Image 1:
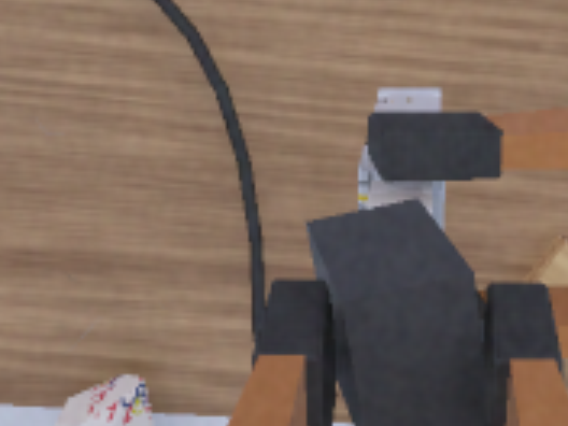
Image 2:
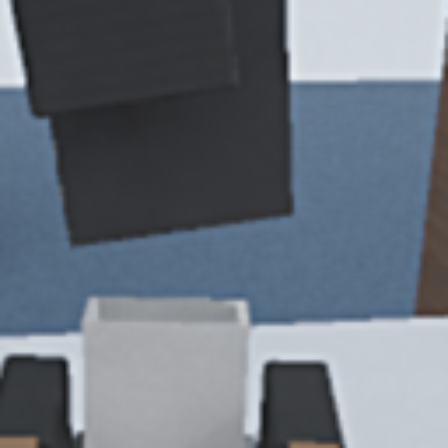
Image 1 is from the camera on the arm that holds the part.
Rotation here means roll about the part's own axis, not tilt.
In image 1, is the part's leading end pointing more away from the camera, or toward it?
Away
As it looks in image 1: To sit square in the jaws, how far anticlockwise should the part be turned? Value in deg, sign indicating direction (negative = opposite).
-8
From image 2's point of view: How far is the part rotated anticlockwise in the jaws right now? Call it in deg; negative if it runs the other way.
8
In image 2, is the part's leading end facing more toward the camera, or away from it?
Away
